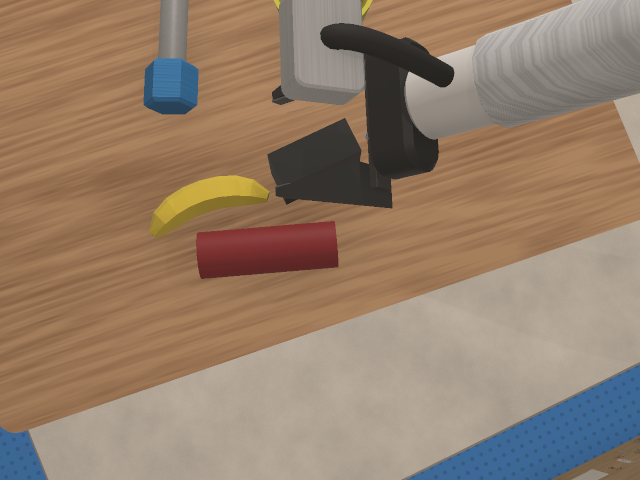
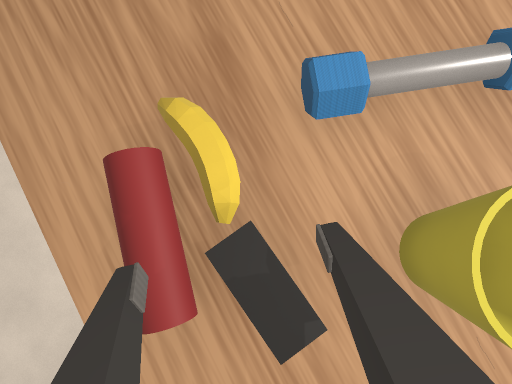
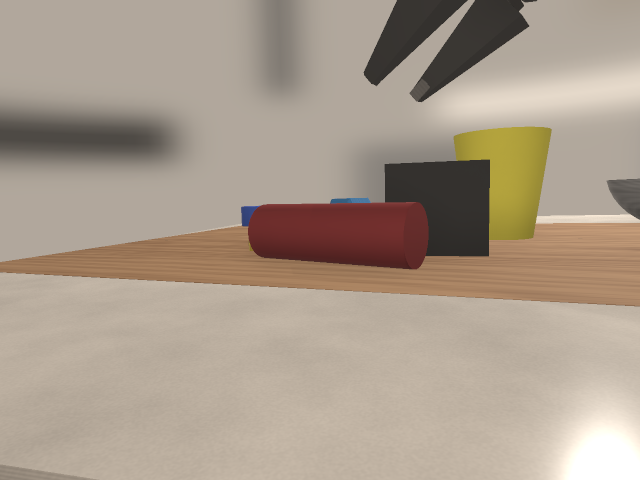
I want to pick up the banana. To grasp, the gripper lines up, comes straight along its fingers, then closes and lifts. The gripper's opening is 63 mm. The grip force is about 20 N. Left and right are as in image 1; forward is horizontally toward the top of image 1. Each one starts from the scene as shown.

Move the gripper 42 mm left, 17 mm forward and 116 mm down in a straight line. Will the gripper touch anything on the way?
Yes

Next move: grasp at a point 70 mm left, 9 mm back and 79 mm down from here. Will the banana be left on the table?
Yes

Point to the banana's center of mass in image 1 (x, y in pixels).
[205, 200]

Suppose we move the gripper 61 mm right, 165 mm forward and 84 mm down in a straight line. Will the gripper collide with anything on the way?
Yes.
